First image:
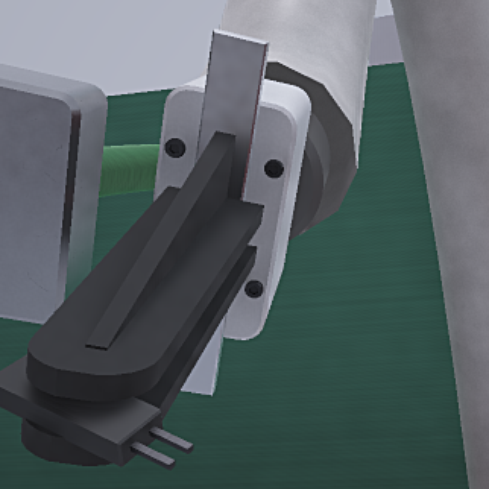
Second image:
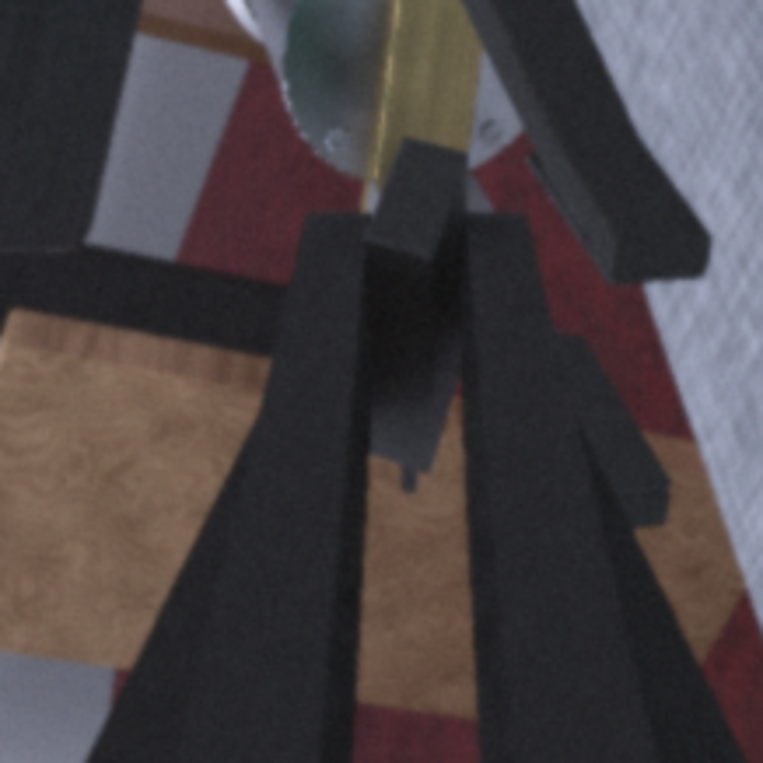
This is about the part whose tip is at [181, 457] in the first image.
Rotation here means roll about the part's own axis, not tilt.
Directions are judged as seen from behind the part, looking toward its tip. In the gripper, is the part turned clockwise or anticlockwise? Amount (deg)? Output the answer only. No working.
18° clockwise

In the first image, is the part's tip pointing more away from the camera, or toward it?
toward
